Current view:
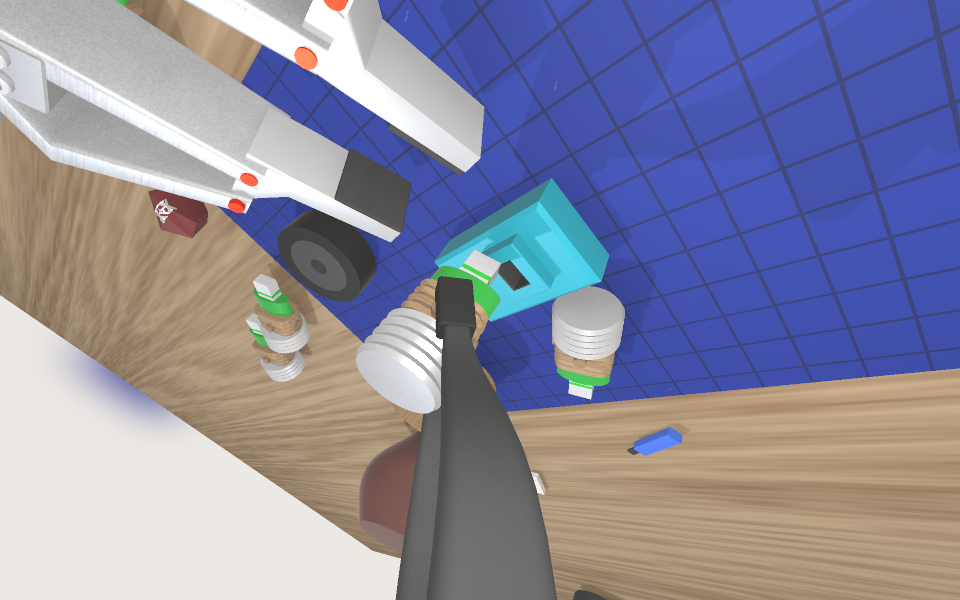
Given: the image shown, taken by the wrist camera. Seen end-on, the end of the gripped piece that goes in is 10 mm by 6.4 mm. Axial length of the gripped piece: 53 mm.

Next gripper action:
Tilt the gripped piece's tail end 5° right, pivoting on its leading end. Roll it 33° clockwise, as seen from its tail end. Move the gripped piece 9.8 mm right and 1.8 mm to the far side. Then slide it straight in.
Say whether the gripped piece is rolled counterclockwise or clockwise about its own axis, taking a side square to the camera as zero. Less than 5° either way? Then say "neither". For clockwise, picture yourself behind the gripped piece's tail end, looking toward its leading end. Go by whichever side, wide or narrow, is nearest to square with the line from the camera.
Counterclockwise
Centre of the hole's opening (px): [511, 276]
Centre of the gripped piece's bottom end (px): [486, 262]
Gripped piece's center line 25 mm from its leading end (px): [449, 311]
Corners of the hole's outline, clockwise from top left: [494, 268], [509, 261], [529, 283], [513, 290]
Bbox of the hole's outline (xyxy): [494, 261, 529, 290]
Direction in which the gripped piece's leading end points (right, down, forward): [0.45, -0.64, 0.63]
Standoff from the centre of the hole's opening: 2.2 mm
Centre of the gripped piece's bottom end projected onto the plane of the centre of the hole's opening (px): [488, 258]
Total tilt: 5°
